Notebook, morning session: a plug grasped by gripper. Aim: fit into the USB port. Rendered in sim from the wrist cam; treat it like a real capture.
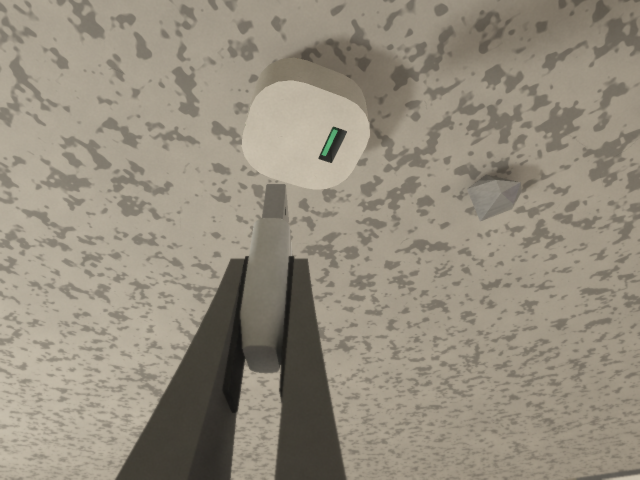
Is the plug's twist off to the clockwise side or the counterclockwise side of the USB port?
counterclockwise
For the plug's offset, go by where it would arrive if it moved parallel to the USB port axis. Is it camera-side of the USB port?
Yes.
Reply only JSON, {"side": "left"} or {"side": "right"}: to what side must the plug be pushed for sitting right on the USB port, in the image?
{"side": "right"}
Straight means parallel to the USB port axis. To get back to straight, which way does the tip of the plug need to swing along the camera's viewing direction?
Away from the camera
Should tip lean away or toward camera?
away
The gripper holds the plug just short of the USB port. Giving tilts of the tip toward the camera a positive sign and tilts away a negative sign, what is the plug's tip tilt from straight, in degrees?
+3.3°
